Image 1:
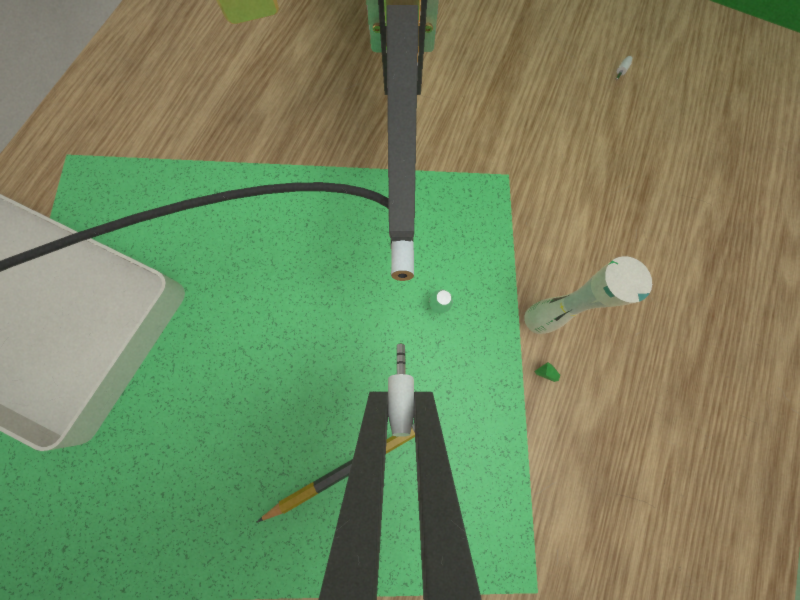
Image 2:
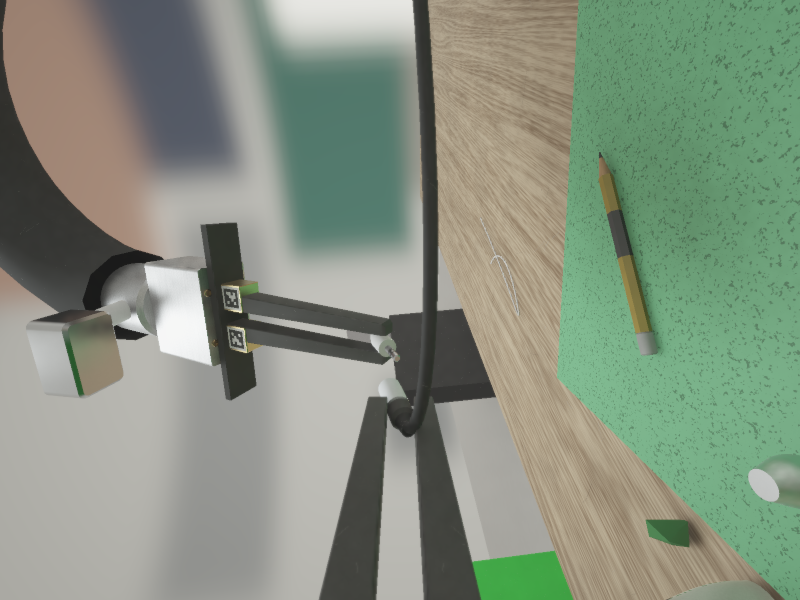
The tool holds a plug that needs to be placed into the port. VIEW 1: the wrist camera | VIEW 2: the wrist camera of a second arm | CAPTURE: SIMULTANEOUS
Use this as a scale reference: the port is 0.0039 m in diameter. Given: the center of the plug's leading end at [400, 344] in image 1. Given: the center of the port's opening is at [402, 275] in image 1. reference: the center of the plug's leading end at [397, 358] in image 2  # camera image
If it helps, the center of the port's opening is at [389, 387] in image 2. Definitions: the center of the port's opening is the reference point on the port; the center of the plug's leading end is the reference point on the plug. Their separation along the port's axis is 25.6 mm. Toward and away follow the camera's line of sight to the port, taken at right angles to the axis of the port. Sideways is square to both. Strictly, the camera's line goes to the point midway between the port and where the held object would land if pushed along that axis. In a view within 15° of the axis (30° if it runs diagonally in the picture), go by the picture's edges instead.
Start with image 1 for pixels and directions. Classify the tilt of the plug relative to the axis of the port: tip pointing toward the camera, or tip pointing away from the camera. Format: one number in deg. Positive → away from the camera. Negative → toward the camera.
7
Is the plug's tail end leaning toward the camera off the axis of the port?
yes
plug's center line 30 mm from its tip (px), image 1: [401, 422]
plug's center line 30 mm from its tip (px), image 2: [377, 337]
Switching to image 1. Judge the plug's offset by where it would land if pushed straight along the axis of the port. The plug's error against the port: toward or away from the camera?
Away
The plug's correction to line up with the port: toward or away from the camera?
Toward
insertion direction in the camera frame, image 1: [0.01, -0.92, 0.40]
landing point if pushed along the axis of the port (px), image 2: [411, 383]
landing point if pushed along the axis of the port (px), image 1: [401, 286]
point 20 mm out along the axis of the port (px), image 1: [402, 322]
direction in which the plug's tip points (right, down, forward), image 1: [0.00, -0.86, 0.51]
